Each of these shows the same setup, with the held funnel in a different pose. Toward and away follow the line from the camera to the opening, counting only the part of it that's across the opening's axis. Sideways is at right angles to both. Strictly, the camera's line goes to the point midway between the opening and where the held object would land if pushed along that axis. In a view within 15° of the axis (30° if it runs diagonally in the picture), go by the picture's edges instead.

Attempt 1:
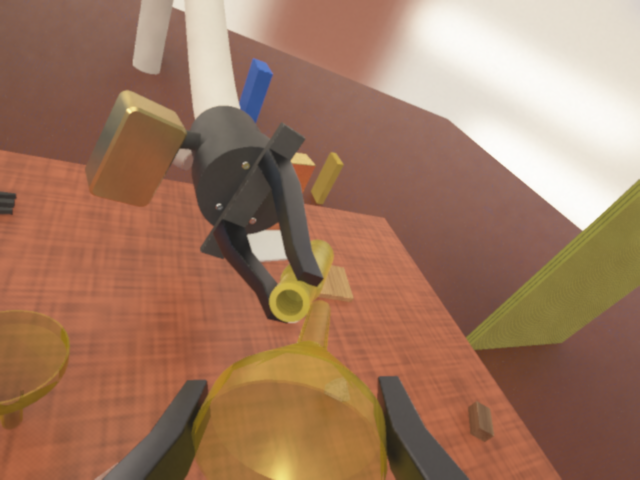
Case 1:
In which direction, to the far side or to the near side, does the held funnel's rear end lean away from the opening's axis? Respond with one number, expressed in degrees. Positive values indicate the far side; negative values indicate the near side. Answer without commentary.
+10

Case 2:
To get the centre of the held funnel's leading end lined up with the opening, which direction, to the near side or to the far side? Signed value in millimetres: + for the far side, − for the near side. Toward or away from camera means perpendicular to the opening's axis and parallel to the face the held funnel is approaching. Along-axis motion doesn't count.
+7.1

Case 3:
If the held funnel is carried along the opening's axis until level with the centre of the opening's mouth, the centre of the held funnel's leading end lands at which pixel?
(322, 301)

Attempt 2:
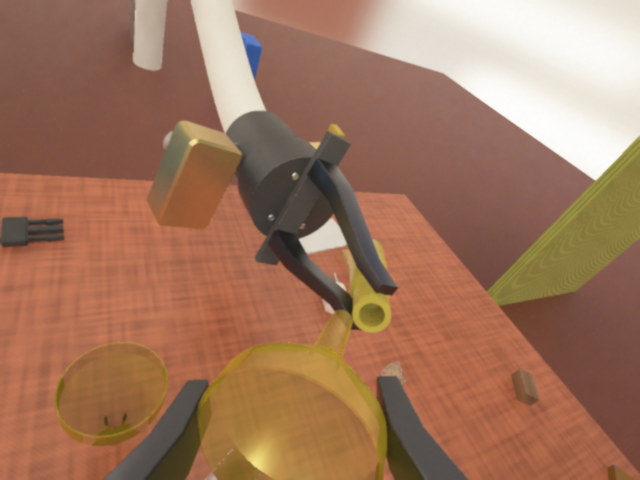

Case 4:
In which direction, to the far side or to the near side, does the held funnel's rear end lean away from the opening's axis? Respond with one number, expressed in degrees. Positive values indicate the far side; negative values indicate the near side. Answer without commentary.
+1

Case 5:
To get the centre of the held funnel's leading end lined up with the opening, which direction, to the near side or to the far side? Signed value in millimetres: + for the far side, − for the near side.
+8.8

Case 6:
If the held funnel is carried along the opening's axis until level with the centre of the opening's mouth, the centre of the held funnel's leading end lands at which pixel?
(344, 297)

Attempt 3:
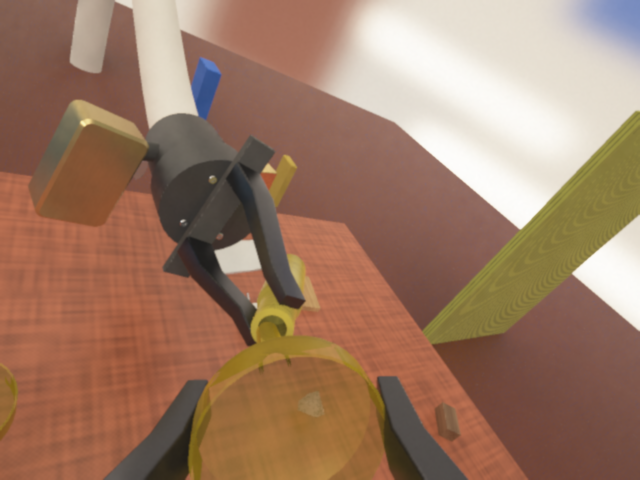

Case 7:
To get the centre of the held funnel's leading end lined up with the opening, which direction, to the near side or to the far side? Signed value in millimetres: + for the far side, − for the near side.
-0.7

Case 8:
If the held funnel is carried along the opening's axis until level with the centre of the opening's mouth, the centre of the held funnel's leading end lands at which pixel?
(267, 329)

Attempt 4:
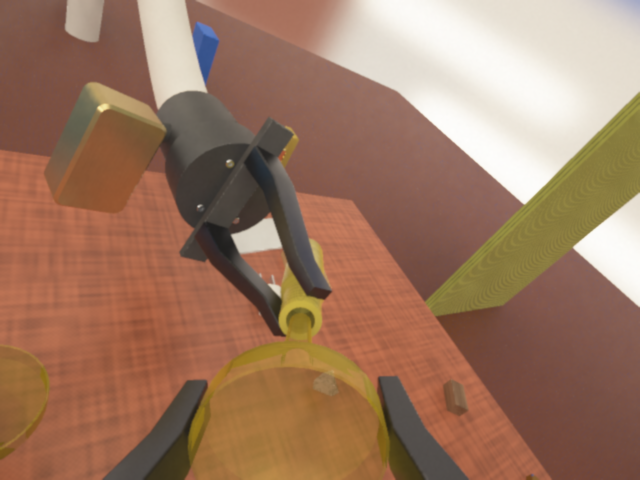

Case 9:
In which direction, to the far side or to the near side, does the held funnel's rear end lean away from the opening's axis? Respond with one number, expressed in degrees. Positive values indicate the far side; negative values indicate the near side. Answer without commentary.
0

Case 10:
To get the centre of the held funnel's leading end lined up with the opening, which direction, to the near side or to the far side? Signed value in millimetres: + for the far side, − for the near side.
0.0

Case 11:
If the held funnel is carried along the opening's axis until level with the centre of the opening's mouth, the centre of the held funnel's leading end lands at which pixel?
(300, 320)

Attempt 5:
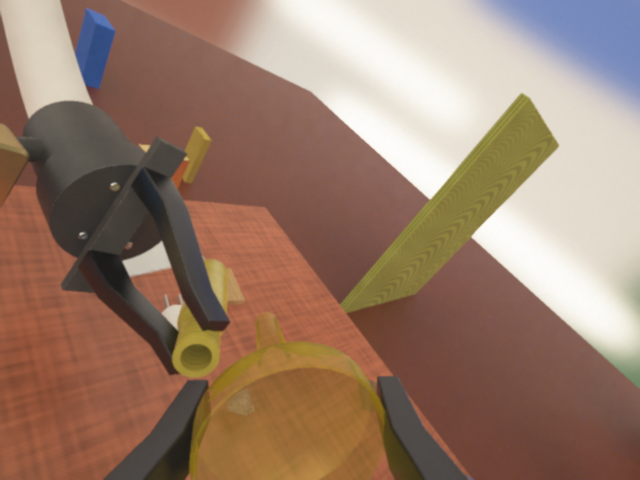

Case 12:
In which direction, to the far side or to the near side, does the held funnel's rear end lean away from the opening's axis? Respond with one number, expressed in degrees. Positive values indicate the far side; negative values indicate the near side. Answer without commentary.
+1

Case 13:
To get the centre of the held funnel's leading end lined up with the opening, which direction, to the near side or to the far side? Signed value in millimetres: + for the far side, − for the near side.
+14.4

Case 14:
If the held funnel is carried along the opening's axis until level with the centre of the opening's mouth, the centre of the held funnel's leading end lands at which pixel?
(265, 321)
